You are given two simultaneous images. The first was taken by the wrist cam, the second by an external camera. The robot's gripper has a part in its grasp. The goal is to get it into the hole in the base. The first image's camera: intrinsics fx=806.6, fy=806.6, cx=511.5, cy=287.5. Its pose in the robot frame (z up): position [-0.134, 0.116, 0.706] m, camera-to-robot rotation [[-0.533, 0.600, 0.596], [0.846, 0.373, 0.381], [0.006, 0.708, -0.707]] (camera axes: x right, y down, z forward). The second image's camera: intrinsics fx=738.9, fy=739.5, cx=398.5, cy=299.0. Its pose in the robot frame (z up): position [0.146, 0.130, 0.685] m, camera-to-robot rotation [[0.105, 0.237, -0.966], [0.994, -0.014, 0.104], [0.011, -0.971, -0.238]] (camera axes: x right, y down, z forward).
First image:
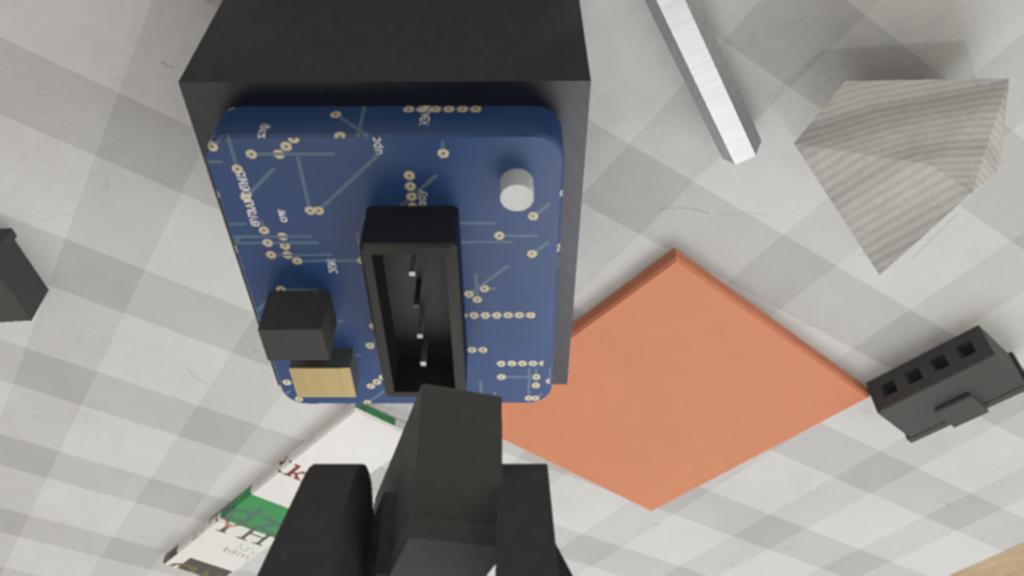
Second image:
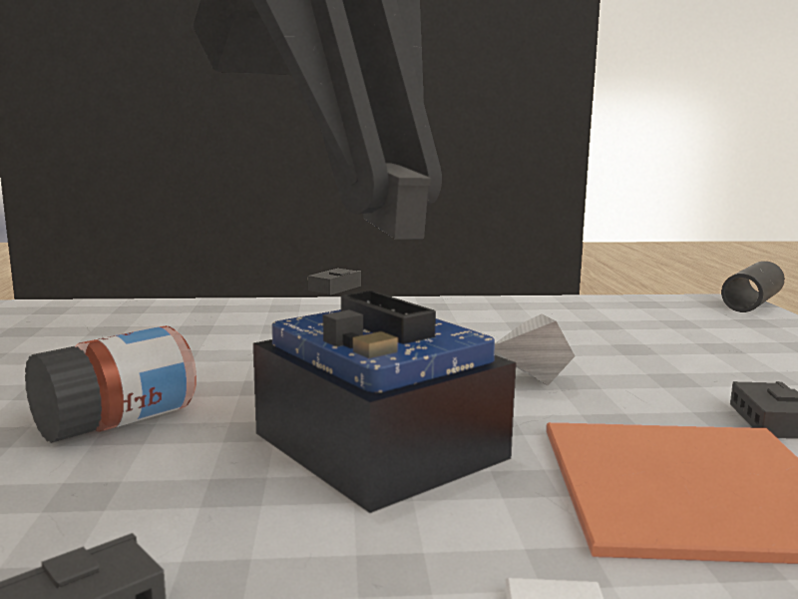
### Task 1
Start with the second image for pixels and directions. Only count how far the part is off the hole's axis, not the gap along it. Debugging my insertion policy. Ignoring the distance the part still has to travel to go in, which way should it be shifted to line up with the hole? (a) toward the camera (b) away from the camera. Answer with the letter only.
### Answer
a
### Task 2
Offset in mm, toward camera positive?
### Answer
-3.9 mm
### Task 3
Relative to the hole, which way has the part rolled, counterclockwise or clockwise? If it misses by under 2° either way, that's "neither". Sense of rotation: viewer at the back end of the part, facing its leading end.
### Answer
Clockwise
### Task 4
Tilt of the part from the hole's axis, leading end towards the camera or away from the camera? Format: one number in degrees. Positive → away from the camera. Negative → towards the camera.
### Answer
4
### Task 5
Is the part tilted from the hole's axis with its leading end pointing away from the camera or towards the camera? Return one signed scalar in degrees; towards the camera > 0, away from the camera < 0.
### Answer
-4
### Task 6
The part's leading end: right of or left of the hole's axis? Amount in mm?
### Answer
1.4 mm right
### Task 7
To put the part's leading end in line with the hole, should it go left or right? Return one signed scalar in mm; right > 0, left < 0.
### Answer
-1.4
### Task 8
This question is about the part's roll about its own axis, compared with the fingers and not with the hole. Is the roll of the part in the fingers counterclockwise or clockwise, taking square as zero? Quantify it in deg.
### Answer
17° clockwise
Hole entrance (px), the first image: (417, 329)
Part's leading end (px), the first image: (432, 450)
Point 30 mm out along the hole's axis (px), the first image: (396, 535)
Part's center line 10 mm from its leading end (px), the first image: (427, 534)
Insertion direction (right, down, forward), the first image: [-0.01, -0.71, 0.71]
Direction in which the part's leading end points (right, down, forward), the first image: [-0.01, -0.76, 0.64]
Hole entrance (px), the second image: (386, 302)
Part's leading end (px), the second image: (392, 228)
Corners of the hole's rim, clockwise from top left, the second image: (346, 295), (370, 291), (429, 309), (404, 314)
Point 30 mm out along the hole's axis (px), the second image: (387, 197)
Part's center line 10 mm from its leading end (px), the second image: (394, 193)
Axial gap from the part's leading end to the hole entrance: 20.7 mm
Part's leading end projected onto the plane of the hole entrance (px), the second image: (391, 299)
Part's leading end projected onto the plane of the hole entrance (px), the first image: (442, 318)
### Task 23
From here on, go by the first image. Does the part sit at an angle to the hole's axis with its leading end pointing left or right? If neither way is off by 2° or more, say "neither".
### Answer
neither
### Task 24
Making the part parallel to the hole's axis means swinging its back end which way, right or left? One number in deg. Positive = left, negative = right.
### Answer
1
